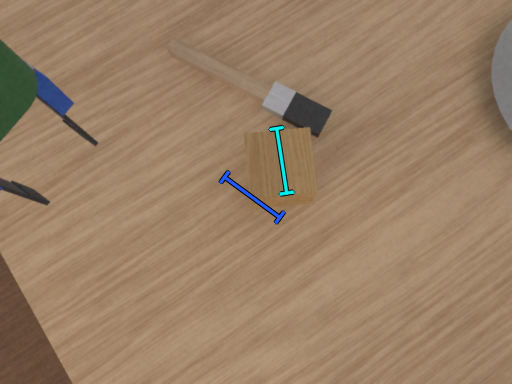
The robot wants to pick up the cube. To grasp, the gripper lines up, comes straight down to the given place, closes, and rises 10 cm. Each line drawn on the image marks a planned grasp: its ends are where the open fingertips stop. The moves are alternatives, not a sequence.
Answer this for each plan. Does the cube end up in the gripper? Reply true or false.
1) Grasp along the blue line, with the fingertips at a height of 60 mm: false
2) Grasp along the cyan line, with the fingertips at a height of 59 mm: false
